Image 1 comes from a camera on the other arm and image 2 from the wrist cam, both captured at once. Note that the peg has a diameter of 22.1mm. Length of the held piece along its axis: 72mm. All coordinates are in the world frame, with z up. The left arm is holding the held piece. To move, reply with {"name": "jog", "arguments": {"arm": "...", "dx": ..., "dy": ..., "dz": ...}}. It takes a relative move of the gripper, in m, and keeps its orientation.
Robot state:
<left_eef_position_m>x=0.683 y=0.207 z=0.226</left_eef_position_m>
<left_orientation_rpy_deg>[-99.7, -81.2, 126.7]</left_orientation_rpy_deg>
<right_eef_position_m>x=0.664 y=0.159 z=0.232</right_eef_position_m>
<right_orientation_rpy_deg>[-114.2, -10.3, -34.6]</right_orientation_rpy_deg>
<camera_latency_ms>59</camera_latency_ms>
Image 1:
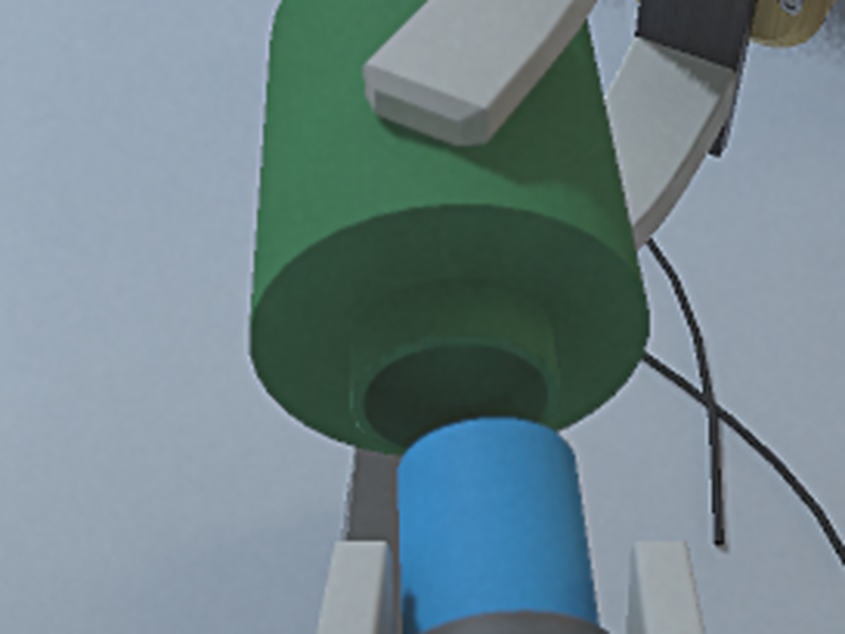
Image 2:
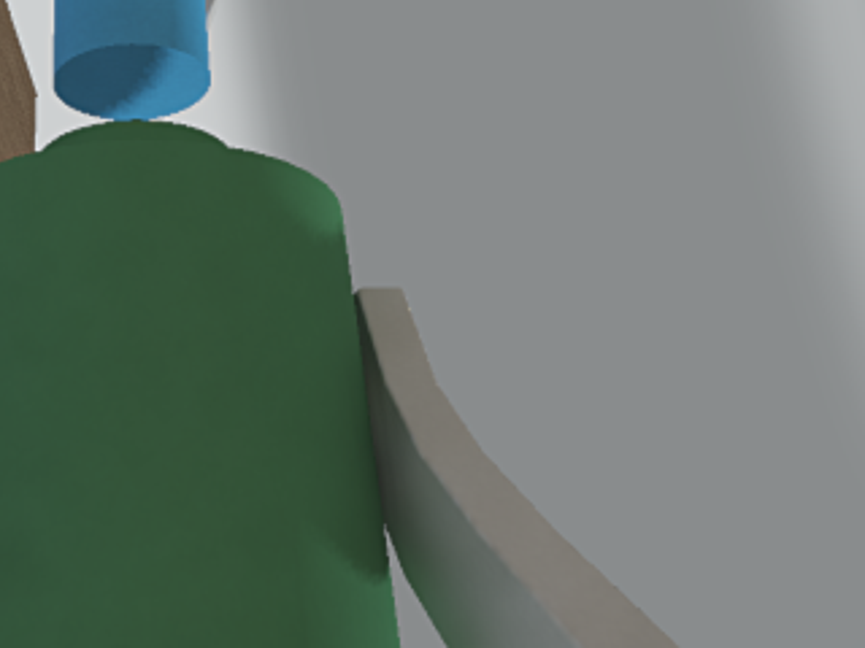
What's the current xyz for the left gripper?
x=0.683 y=0.207 z=0.226
